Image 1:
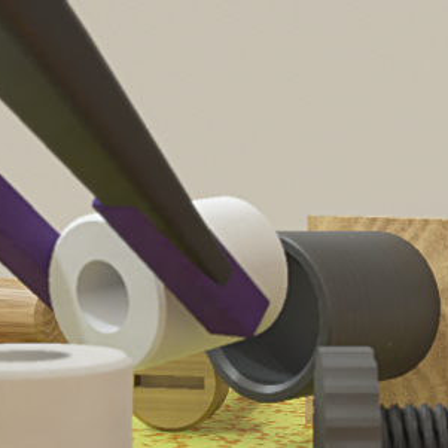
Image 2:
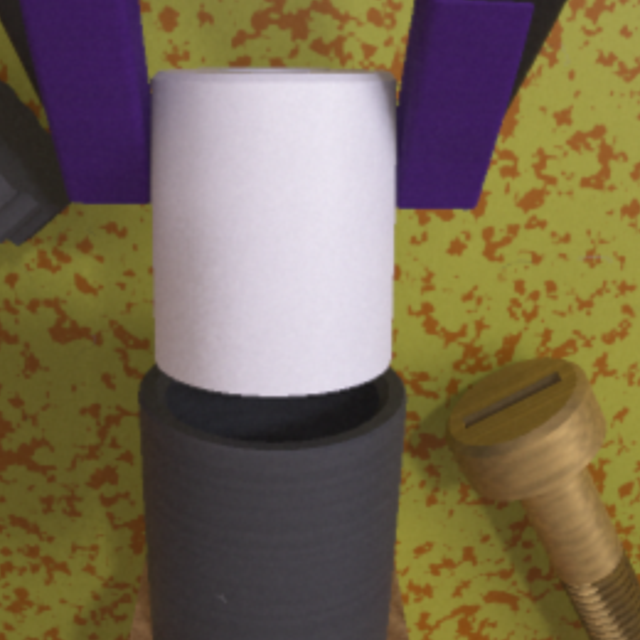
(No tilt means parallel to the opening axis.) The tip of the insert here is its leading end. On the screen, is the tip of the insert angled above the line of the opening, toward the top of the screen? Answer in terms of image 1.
Yes
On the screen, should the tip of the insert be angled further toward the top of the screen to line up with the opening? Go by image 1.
No
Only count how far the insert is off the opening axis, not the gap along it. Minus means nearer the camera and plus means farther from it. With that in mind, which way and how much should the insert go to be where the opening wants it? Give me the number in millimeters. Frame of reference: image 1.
+1.1 mm
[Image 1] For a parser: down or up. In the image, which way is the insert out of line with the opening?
up
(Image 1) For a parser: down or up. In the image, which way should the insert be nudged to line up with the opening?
down
